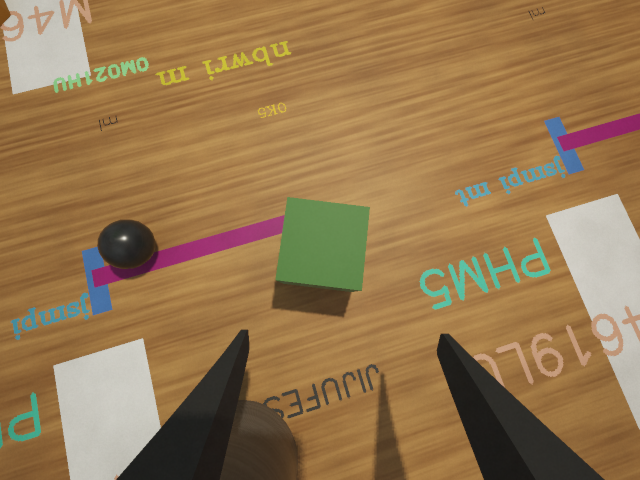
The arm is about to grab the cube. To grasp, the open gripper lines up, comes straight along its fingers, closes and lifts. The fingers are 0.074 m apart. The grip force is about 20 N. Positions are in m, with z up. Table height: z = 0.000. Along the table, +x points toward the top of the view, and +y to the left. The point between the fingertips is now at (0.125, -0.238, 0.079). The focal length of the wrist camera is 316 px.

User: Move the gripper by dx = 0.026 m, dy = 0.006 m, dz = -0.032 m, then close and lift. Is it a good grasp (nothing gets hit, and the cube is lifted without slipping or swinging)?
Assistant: No.

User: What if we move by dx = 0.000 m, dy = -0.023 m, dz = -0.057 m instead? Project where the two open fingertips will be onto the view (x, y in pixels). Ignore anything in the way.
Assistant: (310, 325) and (440, 327)

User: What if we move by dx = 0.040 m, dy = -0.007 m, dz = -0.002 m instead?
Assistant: (270, 237) and (447, 241)
